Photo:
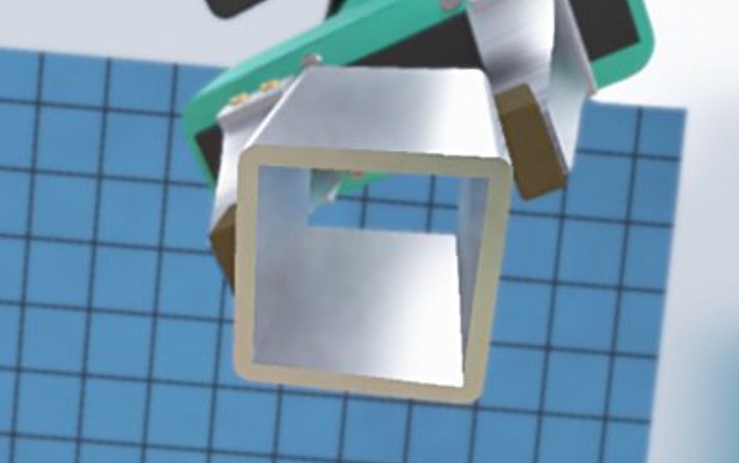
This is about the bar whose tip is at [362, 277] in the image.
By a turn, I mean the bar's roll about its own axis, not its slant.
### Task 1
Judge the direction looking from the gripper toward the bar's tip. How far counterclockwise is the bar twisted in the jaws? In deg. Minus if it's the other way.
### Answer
26.2

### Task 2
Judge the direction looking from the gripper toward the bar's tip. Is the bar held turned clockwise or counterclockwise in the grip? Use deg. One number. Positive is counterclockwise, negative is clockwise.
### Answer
26.2

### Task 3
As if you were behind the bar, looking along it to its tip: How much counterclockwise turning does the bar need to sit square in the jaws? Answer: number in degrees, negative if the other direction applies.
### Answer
-26.2

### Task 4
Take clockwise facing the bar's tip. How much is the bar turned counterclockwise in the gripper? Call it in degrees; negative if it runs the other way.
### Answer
-26.2

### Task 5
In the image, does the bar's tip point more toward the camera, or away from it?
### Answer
Toward
